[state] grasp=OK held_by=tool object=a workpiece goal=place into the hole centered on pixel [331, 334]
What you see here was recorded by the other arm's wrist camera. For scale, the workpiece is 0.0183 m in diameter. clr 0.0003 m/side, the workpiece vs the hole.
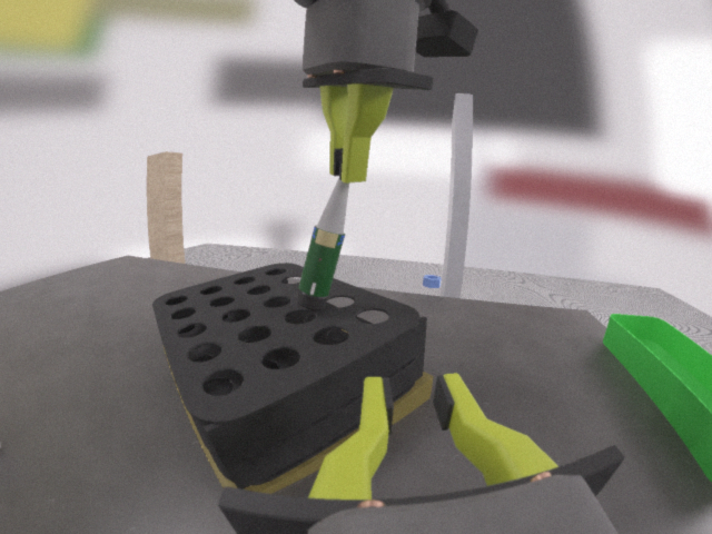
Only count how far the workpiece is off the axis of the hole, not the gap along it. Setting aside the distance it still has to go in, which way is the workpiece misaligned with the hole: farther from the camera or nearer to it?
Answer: Farther
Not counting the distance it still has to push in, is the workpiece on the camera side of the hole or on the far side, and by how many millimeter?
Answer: On the far side, 31.2 mm.
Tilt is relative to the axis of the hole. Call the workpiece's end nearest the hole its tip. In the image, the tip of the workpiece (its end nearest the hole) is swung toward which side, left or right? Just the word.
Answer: left
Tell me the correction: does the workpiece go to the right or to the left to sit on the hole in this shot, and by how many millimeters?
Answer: To the right, 9.5 millimeters
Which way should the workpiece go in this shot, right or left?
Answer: It should go right.
